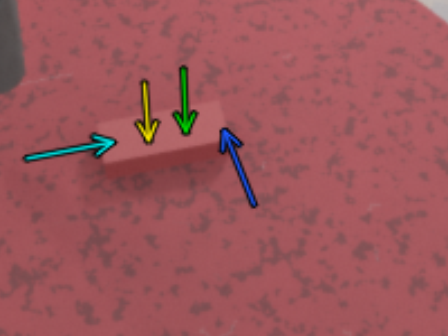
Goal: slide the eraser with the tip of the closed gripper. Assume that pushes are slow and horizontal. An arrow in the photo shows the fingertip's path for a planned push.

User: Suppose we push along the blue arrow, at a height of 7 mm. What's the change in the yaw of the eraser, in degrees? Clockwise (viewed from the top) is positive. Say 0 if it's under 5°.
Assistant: -22

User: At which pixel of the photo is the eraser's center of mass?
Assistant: (163, 139)
